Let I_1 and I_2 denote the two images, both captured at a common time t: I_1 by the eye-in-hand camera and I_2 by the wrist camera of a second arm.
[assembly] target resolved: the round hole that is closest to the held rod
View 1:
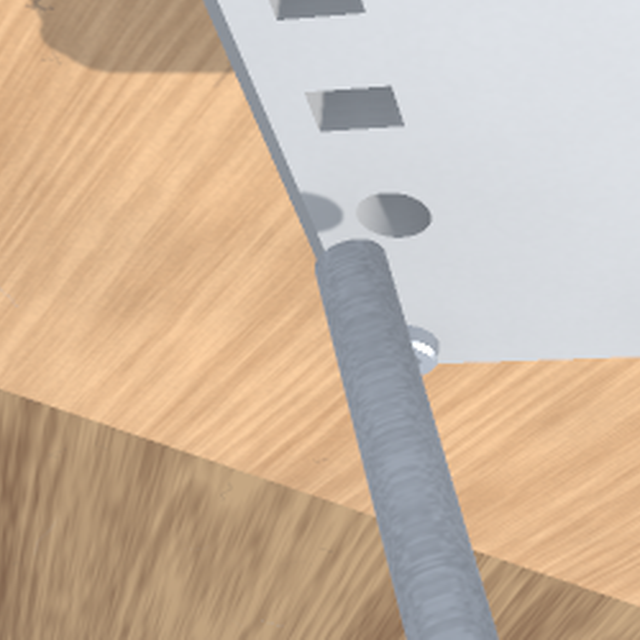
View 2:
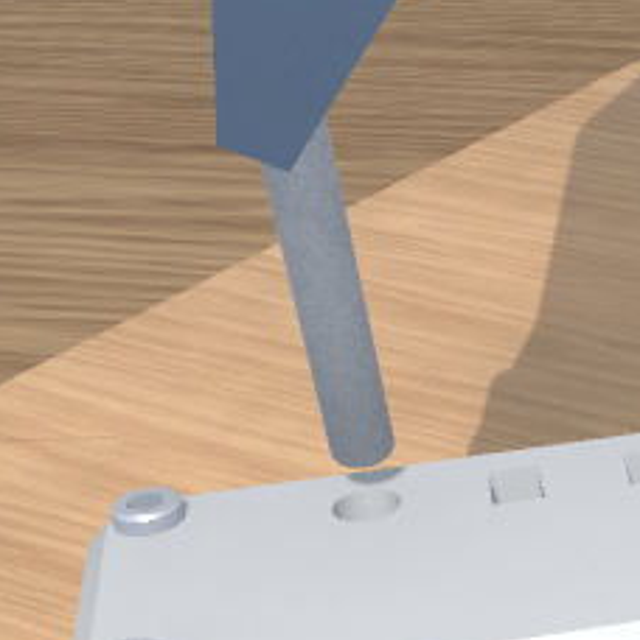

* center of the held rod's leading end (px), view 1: (350, 262)
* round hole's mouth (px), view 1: (393, 215)
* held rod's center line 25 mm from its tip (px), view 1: (433, 570)
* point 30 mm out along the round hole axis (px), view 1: (350, 598)
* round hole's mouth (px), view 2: (366, 505)
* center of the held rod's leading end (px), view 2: (362, 445)
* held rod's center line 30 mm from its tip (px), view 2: (302, 180)
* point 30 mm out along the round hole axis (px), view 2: (312, 182)
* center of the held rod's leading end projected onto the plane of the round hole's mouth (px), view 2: (369, 489)
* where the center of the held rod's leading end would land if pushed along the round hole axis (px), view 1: (356, 214)
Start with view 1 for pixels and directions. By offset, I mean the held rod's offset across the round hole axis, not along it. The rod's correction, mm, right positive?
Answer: 3 mm
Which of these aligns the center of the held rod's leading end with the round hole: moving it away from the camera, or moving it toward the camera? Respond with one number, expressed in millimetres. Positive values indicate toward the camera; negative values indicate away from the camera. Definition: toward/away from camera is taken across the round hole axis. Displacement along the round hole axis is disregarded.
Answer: 1
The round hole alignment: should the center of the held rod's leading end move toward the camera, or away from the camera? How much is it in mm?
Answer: toward, 1 mm
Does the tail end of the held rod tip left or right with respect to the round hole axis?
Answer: right
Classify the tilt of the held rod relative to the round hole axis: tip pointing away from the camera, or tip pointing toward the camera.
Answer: away
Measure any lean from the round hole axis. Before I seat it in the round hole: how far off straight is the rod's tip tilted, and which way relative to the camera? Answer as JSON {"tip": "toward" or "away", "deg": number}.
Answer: {"tip": "away", "deg": 4}
